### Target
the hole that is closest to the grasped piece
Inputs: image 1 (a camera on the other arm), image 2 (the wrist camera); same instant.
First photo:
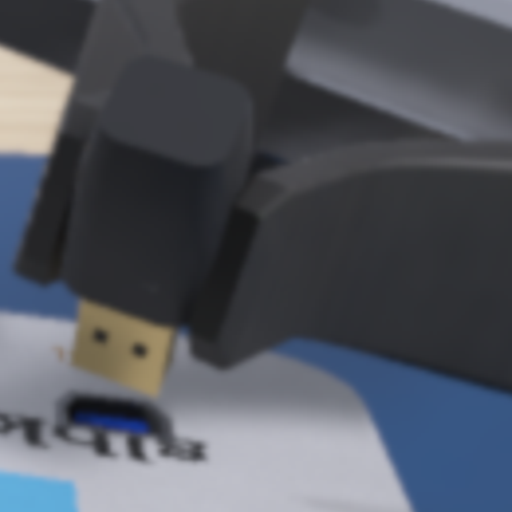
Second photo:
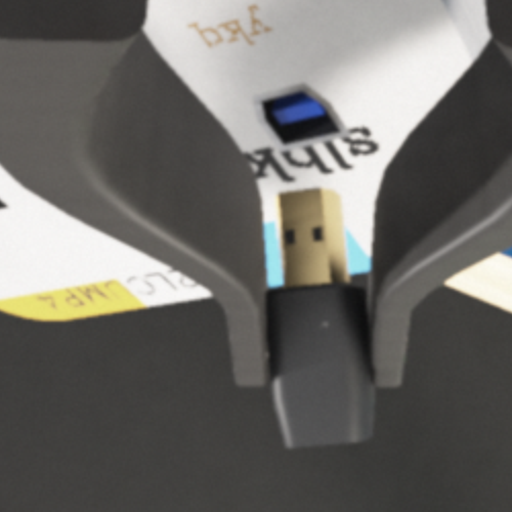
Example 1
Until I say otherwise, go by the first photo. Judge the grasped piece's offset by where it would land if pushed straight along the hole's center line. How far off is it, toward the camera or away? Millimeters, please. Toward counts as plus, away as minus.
+5.2 mm
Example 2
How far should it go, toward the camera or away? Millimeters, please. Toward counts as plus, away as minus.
-5.2 mm
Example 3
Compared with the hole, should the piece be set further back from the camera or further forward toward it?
Further back
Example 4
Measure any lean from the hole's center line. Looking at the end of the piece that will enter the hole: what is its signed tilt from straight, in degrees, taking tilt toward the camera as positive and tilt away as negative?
-32°
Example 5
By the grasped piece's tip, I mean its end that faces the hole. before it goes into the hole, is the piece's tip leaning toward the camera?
no
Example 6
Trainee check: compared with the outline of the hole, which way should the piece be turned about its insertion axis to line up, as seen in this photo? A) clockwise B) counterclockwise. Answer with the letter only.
B
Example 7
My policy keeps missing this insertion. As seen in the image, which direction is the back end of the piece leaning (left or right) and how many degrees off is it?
Right, 2 degrees
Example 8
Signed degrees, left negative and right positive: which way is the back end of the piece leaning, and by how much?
+2°
